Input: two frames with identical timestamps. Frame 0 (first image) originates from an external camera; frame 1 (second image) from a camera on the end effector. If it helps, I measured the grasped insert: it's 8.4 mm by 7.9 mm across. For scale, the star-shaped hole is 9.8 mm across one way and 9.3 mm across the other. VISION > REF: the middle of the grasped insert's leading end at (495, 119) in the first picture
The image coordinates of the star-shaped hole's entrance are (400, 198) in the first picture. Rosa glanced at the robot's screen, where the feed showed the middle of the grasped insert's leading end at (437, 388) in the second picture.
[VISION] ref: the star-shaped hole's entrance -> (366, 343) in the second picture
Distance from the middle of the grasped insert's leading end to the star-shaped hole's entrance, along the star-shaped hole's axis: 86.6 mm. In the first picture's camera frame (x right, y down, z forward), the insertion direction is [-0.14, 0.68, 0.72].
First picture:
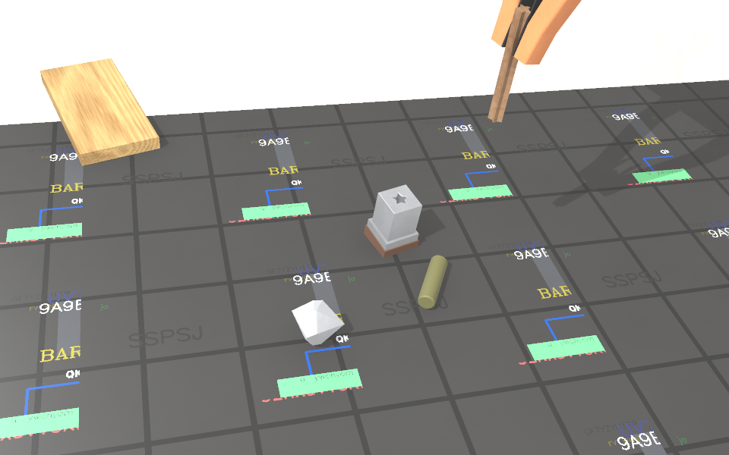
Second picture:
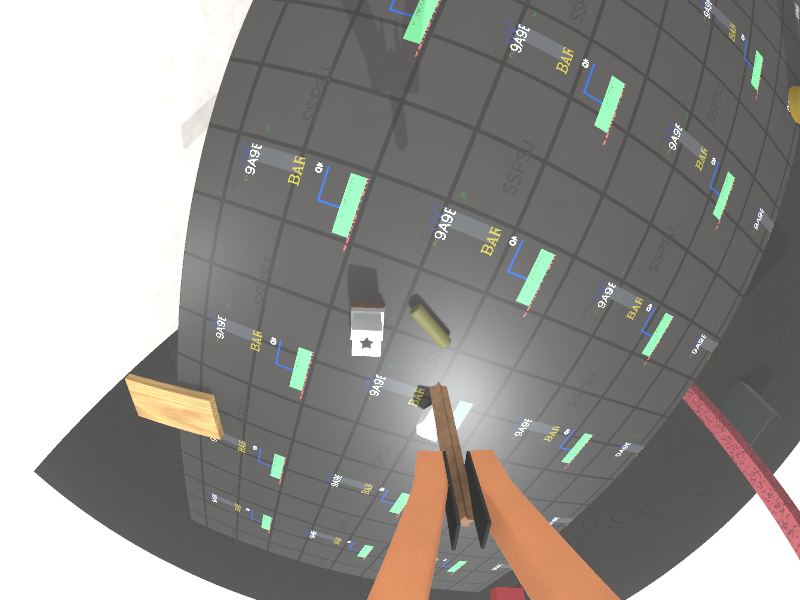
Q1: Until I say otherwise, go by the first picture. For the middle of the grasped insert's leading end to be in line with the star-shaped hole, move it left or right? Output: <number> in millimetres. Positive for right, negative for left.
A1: -42
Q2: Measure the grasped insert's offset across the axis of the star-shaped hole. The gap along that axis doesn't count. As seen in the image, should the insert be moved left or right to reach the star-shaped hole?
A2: Left
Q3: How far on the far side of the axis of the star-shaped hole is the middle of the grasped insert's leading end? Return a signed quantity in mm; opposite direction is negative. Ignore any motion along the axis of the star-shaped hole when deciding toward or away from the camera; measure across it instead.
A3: -6
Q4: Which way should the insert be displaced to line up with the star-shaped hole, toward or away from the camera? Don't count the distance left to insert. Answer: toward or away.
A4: away
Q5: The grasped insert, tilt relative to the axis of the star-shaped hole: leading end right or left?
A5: Right
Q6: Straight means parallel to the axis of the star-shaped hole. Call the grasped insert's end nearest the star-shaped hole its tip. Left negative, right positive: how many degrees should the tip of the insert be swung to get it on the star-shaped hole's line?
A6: -3°
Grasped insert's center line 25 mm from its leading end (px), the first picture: (504, 83)
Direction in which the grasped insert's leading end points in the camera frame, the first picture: [-0.09, 0.69, 0.72]
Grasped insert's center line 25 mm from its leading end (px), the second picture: (444, 425)
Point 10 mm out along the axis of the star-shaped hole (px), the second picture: (366, 350)
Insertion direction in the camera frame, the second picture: [-0.07, -0.39, 0.92]
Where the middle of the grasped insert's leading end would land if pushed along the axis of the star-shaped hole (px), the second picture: (416, 311)
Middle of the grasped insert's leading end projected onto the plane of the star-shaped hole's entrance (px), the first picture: (461, 222)
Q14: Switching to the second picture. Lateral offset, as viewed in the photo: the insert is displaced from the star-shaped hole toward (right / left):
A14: Right
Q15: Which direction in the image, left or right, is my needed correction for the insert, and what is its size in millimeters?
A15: Left, 37 mm
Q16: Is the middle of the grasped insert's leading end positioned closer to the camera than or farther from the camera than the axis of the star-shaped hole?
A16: Closer
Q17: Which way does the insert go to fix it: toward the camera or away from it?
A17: Away from the camera, 21 mm.
